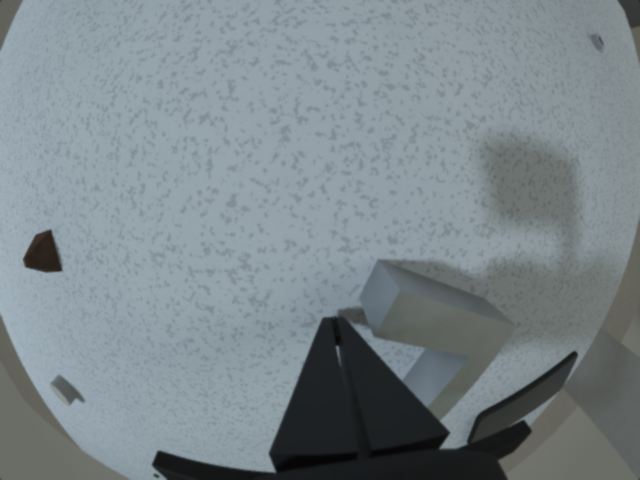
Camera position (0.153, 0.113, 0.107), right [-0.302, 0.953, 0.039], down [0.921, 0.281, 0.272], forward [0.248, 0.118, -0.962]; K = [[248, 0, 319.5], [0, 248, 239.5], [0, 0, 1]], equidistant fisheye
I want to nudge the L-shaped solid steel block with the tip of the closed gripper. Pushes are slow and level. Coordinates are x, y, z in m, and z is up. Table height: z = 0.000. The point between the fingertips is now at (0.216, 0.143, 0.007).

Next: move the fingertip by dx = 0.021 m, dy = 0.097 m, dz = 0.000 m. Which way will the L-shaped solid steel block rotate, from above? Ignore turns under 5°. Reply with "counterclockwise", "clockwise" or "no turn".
counterclockwise

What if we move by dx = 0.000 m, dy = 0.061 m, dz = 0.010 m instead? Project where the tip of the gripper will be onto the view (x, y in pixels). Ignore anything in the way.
(440, 349)

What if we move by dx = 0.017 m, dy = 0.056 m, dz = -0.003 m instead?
(411, 357)
